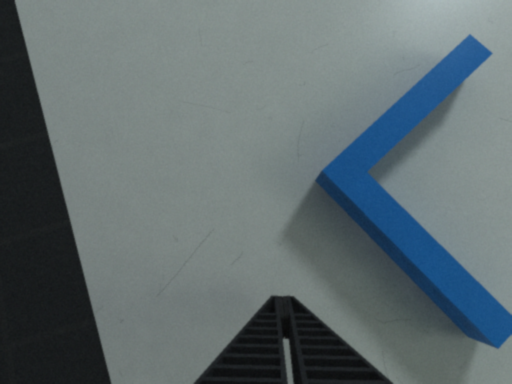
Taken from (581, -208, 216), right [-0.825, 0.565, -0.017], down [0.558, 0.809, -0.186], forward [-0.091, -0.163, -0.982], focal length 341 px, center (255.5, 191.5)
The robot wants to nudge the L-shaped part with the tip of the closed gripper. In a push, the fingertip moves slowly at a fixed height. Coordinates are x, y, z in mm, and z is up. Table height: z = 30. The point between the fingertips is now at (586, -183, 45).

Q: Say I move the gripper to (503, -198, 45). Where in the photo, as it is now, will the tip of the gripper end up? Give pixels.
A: (399, 183)

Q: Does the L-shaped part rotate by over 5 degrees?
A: No
